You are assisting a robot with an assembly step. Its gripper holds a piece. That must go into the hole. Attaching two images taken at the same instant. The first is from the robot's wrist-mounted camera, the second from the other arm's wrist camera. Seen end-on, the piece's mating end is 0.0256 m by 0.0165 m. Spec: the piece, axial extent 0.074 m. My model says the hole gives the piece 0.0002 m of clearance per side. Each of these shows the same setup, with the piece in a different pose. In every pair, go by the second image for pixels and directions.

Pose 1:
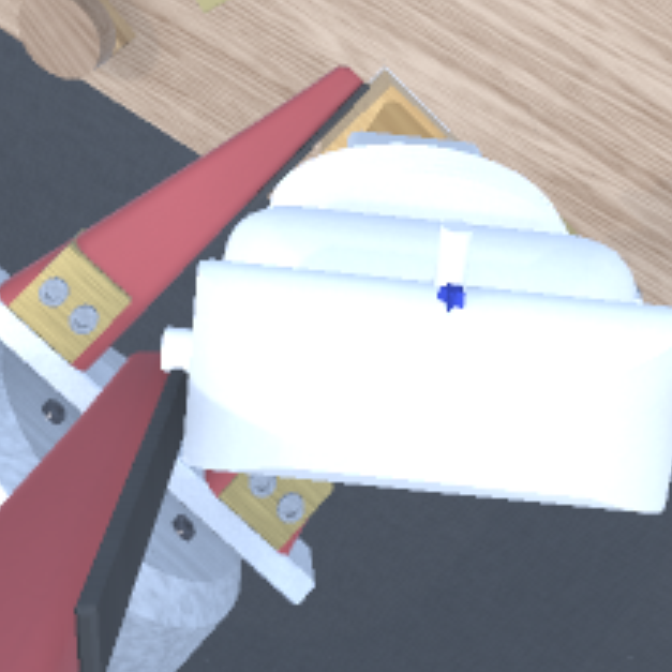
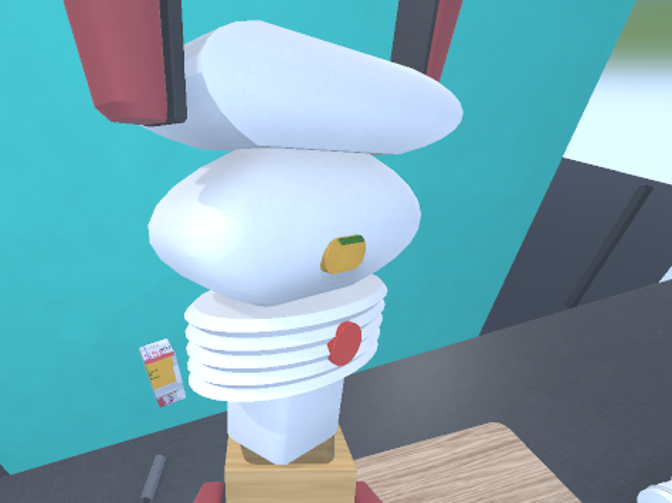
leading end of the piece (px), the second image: (287, 431)

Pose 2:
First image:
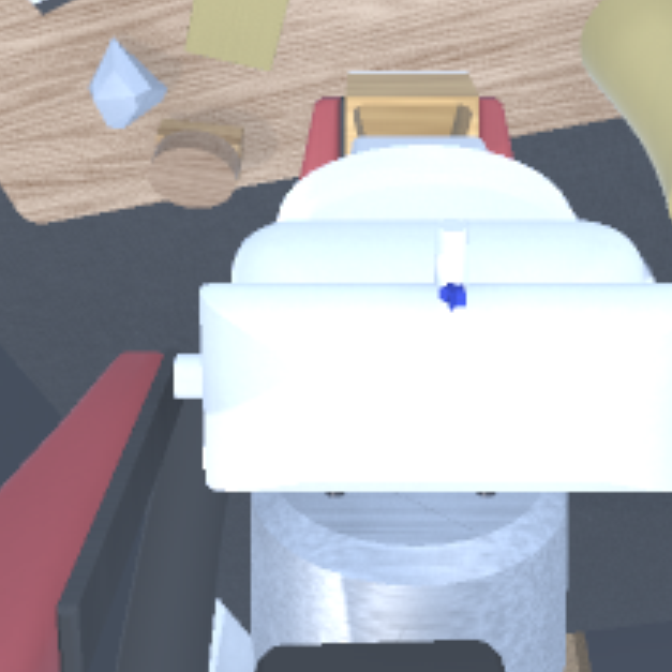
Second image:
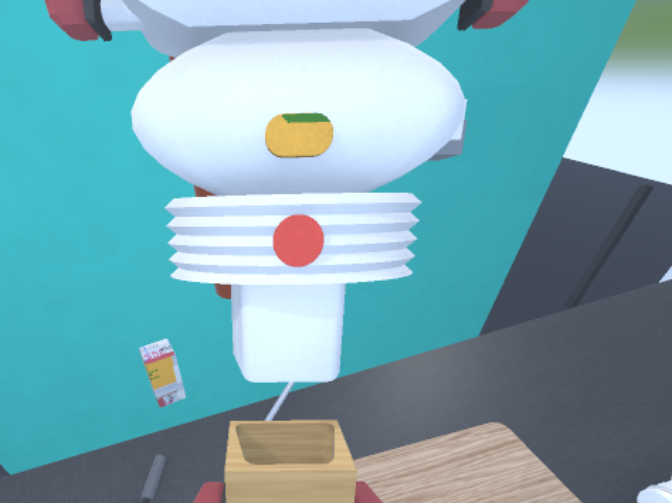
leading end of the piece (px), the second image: (288, 366)
